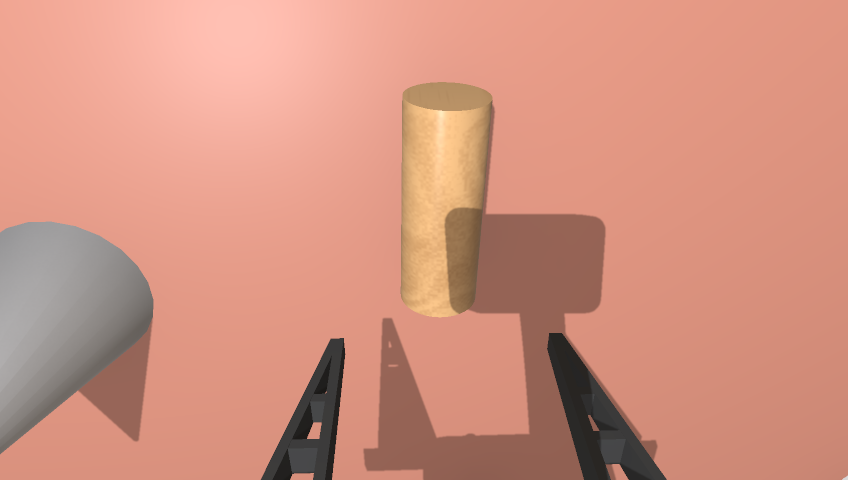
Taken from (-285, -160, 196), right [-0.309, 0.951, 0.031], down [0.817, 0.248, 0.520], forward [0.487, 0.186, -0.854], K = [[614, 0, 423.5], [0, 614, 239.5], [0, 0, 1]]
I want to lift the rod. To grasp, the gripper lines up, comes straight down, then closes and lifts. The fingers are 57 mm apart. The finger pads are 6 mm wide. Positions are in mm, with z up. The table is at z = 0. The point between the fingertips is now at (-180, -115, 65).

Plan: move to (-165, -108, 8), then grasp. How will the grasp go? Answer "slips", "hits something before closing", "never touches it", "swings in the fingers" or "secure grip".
secure grip

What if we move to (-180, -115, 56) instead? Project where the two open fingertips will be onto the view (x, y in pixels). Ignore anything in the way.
(346, 325) and (541, 321)

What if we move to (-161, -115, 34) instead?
(337, 328) and (506, 324)

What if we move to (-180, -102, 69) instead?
(389, 365) and (594, 360)

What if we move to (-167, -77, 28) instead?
(447, 328) and (608, 324)

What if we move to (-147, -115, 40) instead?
(326, 369) and (494, 364)

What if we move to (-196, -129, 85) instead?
(296, 341) and (539, 335)

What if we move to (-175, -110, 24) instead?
(363, 280) and (530, 276)

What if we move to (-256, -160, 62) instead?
(227, 23) and (500, 20)
